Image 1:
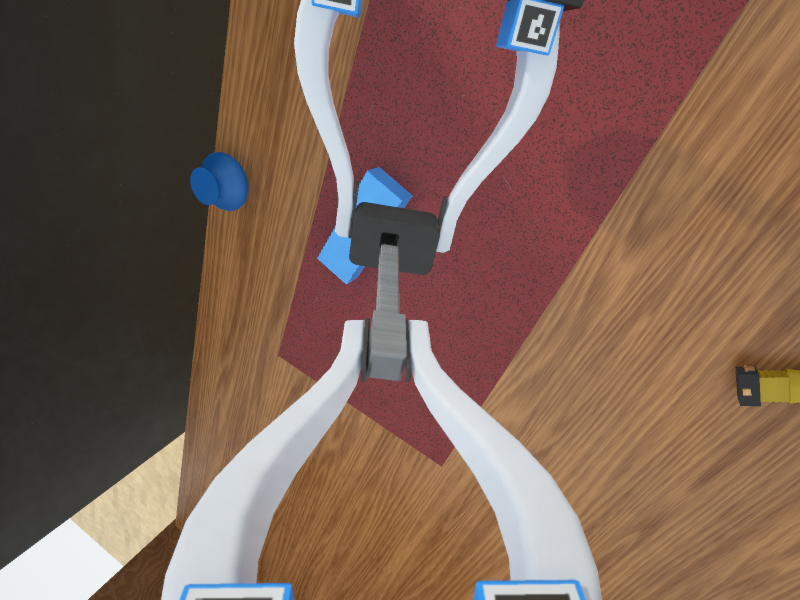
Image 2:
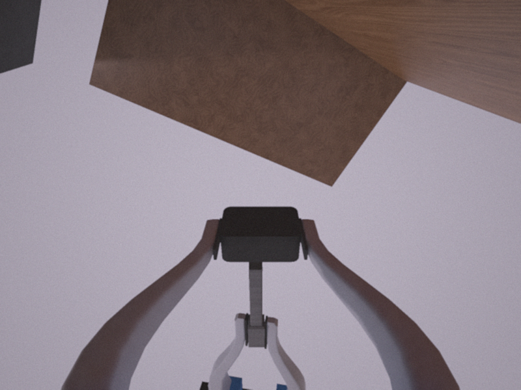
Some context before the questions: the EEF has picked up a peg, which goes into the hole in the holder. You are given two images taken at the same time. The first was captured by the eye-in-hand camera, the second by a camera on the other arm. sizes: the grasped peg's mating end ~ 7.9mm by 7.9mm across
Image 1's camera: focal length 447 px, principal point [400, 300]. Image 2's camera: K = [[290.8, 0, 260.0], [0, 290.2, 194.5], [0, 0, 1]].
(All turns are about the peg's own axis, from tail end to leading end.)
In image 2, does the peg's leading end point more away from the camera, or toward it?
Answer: toward
